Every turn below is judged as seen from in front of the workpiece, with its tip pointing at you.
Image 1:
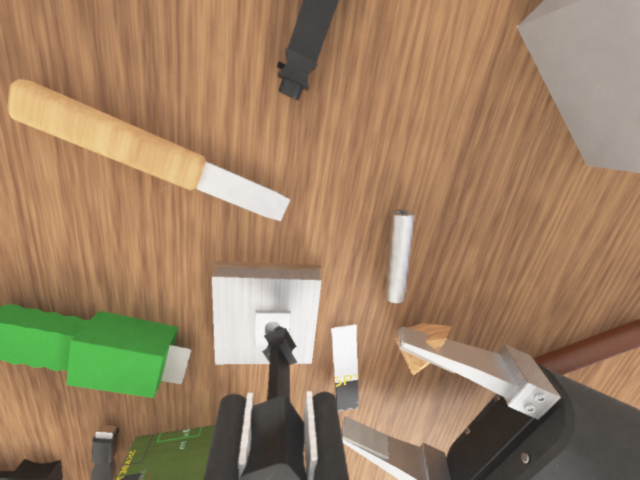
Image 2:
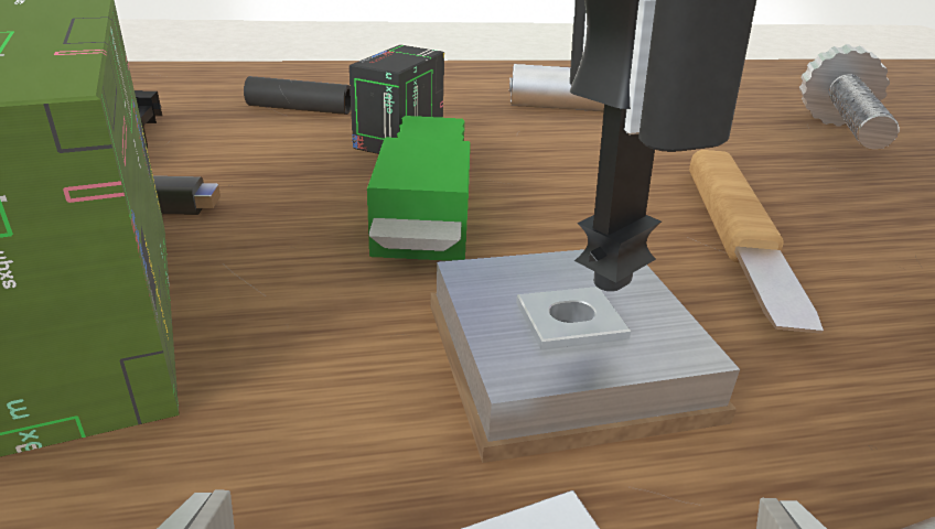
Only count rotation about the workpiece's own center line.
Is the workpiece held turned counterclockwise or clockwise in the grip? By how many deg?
27° clockwise

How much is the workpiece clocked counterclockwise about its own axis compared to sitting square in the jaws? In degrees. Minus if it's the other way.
-27
